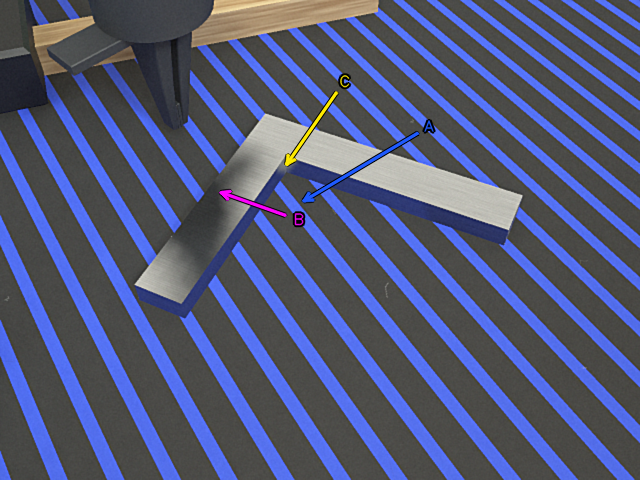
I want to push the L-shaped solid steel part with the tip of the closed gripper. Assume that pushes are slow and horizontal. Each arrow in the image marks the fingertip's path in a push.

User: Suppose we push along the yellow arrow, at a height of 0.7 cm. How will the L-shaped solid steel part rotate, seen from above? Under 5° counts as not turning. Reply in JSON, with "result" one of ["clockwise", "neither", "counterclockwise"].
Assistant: {"result": "counterclockwise"}
